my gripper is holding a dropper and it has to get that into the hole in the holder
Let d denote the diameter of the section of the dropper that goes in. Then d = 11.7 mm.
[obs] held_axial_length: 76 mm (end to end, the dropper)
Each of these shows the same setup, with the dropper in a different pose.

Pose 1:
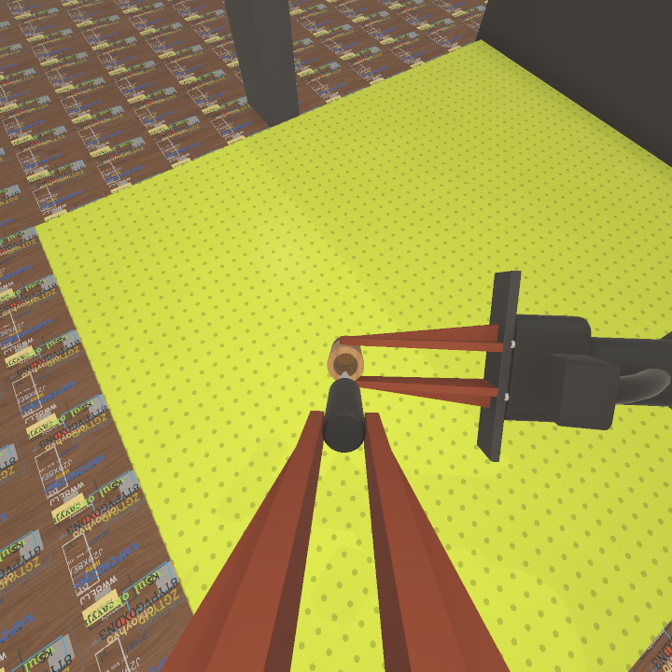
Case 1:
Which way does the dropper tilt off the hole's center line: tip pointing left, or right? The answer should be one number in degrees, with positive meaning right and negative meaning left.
0
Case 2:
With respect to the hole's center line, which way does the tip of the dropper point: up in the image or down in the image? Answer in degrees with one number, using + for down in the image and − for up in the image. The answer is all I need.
0
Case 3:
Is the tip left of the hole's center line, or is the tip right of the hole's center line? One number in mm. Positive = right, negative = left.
-0.1
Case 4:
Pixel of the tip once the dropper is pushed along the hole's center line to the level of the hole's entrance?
x=345, y=362

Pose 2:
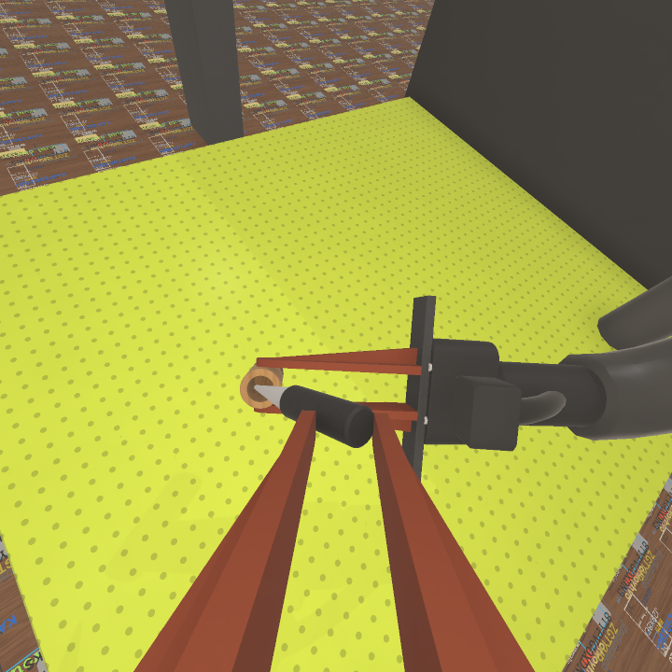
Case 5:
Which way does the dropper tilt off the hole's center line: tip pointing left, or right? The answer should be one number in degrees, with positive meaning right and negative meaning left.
-33
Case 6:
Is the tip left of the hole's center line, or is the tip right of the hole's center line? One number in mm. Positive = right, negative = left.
+0.3
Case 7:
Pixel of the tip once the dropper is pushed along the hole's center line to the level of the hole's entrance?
x=260, y=378

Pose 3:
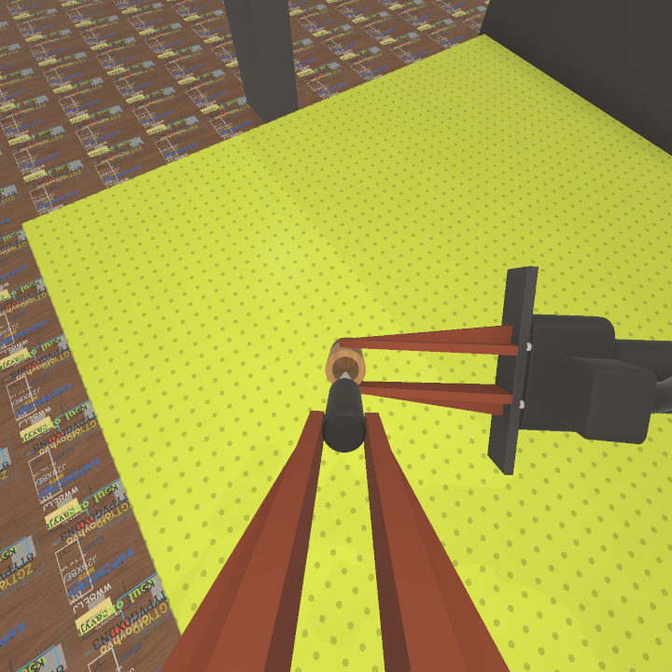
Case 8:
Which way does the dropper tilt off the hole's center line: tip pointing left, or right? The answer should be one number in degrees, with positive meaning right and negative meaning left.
0
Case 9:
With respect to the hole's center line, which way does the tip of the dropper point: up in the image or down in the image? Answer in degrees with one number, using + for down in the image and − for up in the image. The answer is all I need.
0
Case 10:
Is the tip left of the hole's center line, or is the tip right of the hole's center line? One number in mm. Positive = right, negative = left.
0.0
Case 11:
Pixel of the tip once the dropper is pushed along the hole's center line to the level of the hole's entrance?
x=345, y=369

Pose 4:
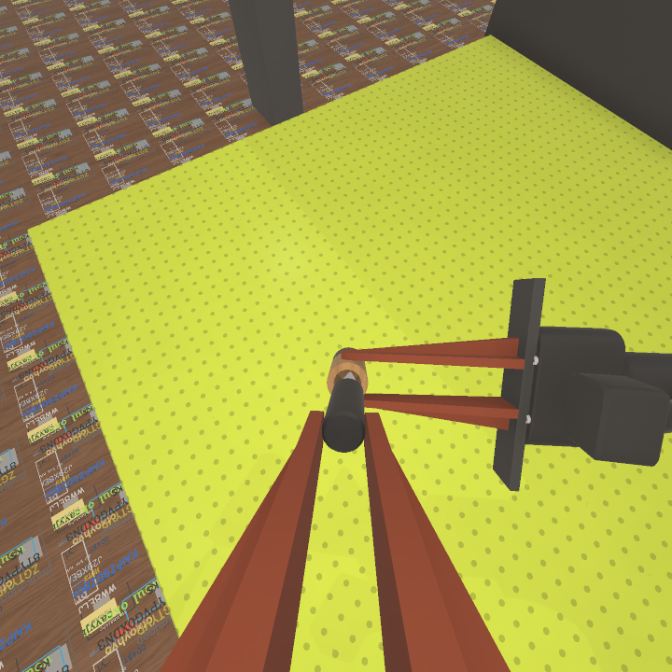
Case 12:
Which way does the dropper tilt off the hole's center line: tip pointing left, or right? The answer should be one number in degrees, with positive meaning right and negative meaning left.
+1
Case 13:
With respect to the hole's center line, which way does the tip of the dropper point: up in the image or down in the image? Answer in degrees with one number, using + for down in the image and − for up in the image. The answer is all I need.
0
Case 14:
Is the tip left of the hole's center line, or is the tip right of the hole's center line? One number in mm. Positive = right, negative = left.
+1.5
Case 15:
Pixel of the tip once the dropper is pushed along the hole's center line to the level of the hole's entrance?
x=350, y=371

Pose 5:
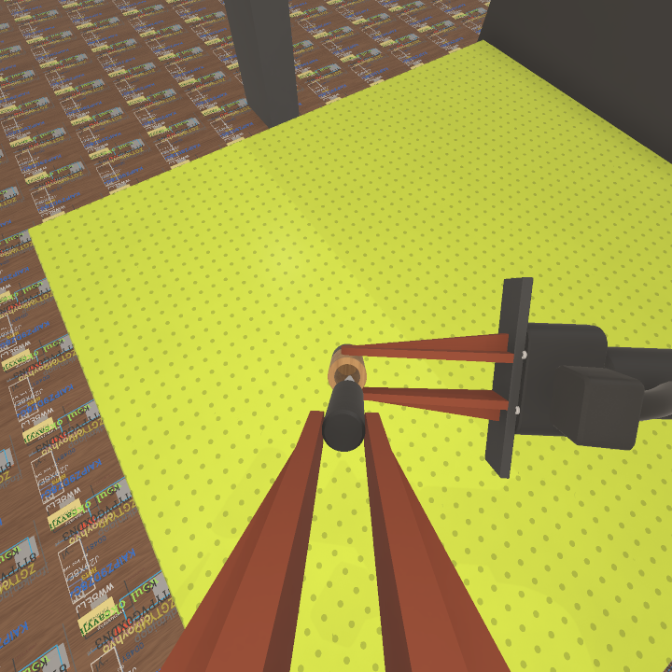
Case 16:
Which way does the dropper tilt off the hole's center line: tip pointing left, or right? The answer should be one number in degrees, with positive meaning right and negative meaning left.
+2
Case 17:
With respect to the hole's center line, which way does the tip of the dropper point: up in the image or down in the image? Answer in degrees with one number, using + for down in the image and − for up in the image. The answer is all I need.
+2
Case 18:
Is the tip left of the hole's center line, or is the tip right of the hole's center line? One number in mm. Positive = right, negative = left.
+1.4
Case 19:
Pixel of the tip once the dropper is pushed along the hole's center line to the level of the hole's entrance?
x=349, y=370

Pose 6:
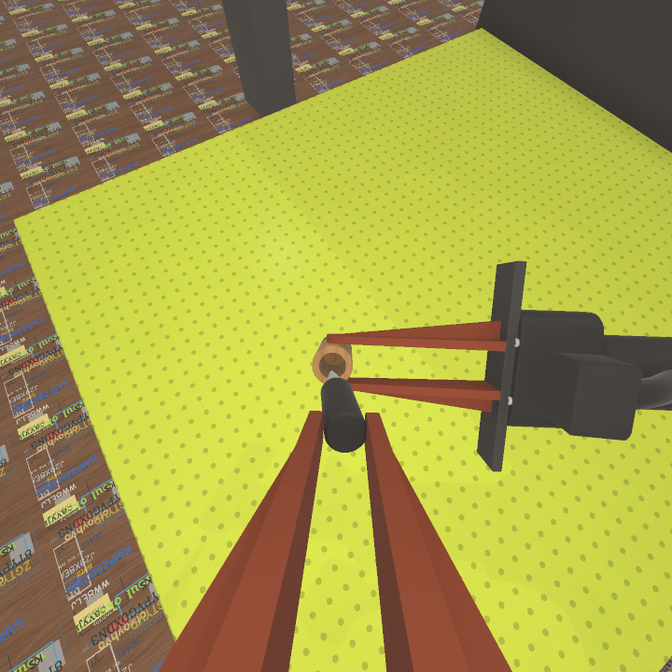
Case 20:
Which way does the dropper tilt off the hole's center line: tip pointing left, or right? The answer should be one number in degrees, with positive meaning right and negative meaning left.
-6
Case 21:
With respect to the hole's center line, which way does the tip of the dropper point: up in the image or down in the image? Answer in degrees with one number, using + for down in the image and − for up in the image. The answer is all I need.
0
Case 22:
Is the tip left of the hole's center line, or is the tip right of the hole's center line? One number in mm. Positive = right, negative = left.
+0.1
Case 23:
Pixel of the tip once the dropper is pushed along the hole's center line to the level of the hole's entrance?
x=332, y=368
